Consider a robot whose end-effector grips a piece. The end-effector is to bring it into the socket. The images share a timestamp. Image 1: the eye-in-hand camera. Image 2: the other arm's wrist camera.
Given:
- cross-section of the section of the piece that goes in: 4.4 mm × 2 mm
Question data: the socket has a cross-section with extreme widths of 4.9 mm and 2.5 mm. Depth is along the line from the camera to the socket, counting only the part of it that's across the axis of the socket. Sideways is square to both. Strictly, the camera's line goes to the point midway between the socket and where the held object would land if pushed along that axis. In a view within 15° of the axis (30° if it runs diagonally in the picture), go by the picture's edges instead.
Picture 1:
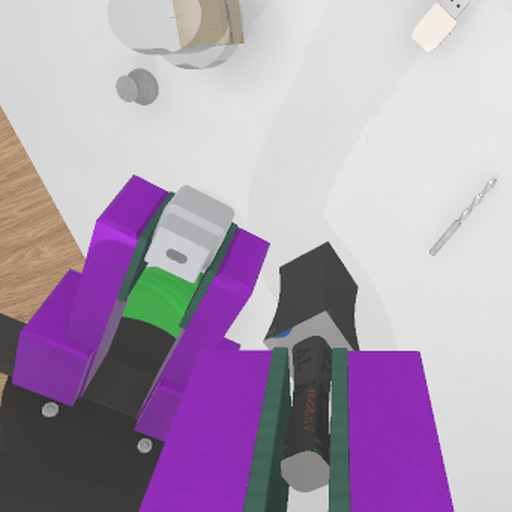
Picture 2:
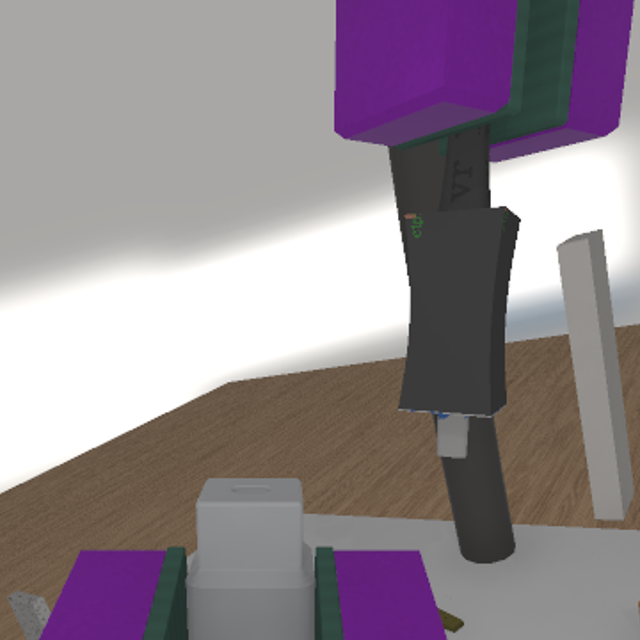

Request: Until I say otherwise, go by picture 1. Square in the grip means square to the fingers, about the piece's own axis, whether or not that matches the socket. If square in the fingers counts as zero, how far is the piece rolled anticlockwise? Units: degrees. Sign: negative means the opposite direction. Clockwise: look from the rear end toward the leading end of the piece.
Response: +31
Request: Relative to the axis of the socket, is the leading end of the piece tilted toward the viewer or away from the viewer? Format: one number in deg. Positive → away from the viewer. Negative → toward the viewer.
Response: +1
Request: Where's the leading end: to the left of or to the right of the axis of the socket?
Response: right
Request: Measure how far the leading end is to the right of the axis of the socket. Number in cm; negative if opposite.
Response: +3.1
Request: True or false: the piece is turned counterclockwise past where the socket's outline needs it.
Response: False
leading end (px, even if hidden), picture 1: (320, 261)
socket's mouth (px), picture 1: (176, 256)
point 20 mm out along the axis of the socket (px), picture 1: (146, 306)
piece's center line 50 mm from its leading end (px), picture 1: (309, 429)
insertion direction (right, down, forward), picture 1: [0.02, -0.48, 0.88]
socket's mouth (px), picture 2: (251, 489)
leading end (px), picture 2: (451, 455)
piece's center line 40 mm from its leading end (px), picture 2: (467, 164)
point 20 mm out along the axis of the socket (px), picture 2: (249, 323)
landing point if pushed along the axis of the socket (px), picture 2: (451, 456)
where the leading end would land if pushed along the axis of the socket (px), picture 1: (320, 261)
